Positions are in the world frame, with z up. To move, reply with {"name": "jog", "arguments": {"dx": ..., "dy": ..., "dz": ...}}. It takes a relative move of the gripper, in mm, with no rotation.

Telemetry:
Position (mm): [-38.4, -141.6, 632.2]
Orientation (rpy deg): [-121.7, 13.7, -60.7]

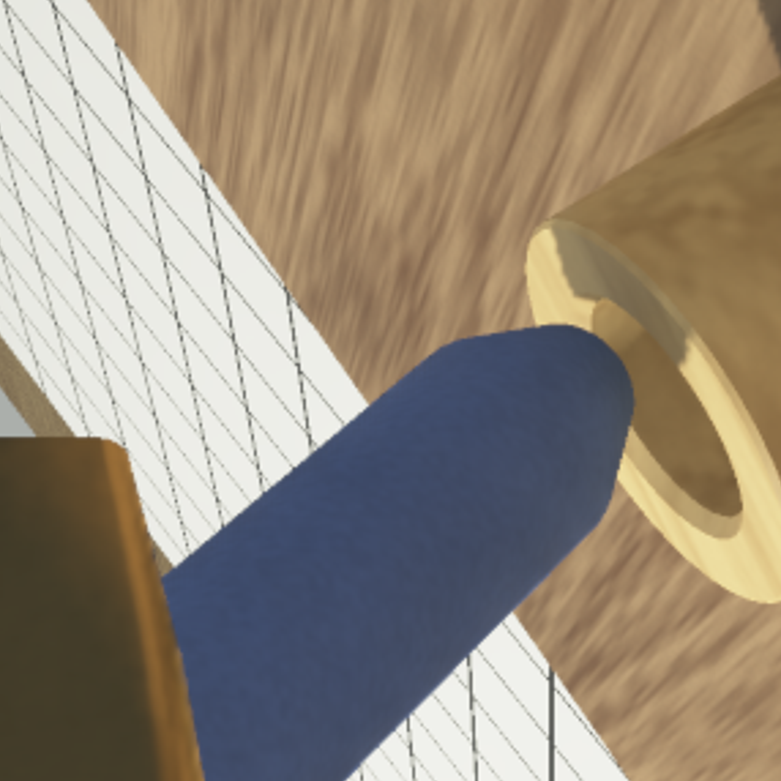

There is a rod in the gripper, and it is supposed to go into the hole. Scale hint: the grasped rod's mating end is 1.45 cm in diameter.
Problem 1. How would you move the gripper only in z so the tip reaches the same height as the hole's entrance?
{"name": "jog", "arguments": {"dx": 0.0, "dy": 0.0, "dz": -3.7}}
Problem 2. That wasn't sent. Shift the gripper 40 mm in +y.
{"name": "jog", "arguments": {"dx": 0.0, "dy": 40.0, "dz": 0.0}}
